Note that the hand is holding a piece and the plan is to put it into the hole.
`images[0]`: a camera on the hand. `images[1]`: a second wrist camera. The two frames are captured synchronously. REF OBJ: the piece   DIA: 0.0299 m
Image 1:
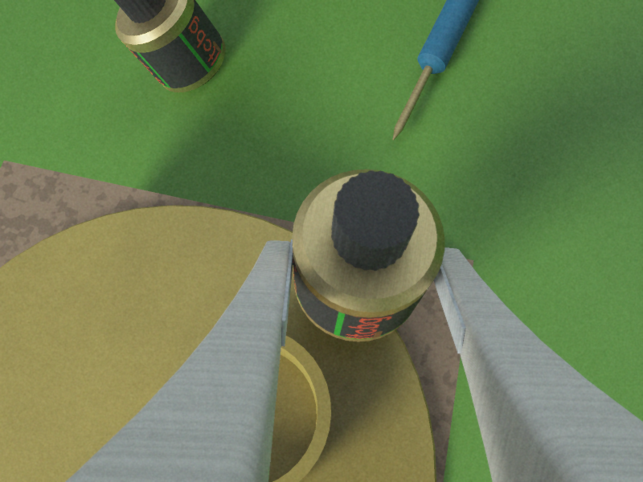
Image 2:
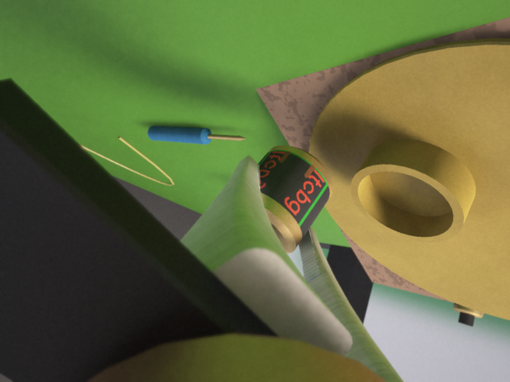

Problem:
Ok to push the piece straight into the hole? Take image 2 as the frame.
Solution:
No. Shift the piece 37.6 mm to the right and 11.2 mm toward the viewer. Then guide it straight in.
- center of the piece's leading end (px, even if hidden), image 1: (356, 281)
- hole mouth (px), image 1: (245, 410)
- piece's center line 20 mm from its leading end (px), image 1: (364, 253)
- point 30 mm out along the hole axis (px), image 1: (230, 394)
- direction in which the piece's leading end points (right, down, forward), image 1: [-0.03, 0.35, 0.94]
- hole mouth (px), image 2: (402, 205)
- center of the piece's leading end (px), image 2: (300, 171)
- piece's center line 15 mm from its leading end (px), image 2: (280, 198)
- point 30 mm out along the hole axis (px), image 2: (365, 274)
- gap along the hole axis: 2.0 mm
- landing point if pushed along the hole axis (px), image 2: (303, 167)
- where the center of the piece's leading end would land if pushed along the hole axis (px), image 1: (355, 283)

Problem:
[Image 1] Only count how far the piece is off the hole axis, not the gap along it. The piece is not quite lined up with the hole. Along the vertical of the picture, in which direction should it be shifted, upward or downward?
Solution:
Downward
